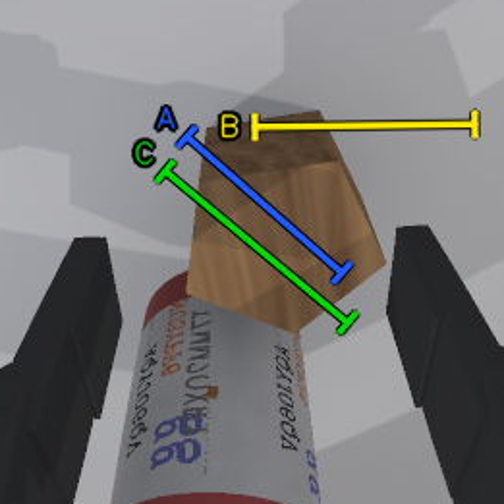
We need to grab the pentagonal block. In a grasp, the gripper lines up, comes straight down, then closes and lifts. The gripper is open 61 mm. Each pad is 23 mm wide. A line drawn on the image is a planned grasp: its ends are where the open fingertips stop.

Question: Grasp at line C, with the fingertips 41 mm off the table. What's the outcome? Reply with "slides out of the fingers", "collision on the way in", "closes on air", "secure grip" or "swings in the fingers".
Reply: closes on air
